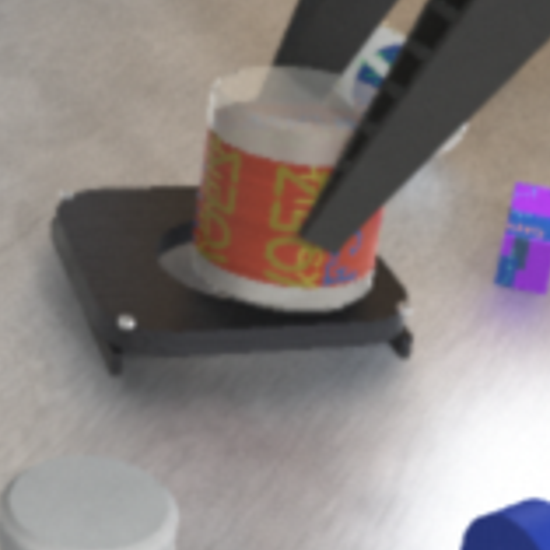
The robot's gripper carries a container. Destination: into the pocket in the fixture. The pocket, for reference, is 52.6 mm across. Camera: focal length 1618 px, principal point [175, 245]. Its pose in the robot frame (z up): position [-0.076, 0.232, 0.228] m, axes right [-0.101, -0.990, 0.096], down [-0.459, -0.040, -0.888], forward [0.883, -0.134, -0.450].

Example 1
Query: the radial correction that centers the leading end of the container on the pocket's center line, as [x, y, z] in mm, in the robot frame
[13.8, 7.8, 0.0]
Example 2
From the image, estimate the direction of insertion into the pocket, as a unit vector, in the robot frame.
[0.00, 0.00, -1.00]
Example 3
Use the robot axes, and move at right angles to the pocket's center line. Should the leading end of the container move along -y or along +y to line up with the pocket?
+y
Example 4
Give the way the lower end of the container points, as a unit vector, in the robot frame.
[-0.05, 0.02, -1.00]
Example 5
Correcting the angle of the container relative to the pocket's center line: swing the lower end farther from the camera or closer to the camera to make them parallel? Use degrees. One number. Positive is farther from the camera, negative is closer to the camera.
3
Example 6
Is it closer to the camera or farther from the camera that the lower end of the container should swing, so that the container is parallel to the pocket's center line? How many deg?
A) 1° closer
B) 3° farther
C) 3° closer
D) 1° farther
B
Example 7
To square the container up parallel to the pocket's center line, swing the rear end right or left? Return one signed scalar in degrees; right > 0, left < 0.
0
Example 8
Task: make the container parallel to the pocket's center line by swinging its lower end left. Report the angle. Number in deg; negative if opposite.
0
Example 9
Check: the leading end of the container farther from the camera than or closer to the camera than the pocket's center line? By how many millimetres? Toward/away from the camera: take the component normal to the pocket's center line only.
Unclear from this view: probably between 17 mm closer and 7 mm closer. A closer look or another angle would help.
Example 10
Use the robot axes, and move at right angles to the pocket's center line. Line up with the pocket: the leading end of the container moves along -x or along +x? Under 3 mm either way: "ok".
+x
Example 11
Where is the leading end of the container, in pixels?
[279, 274]
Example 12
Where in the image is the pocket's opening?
[244, 257]
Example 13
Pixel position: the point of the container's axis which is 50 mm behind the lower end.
[304, 107]
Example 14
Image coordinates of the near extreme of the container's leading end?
[275, 309]
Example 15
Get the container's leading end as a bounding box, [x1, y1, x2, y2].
[197, 239, 362, 311]
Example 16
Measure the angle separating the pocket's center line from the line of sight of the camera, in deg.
63°
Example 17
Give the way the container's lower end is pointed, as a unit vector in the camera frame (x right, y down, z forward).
[-0.11, 0.91, 0.40]
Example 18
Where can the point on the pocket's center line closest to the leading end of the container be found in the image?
[245, 250]
